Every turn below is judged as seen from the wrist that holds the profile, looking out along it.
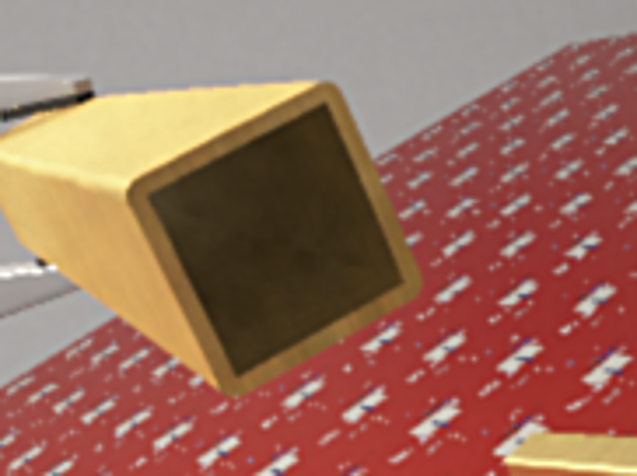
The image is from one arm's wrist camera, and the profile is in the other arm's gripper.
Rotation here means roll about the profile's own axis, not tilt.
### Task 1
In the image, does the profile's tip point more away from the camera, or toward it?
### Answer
toward
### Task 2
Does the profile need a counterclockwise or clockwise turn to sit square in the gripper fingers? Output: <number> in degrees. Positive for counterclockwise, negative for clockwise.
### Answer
14
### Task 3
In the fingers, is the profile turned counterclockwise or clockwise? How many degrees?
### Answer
14 degrees clockwise
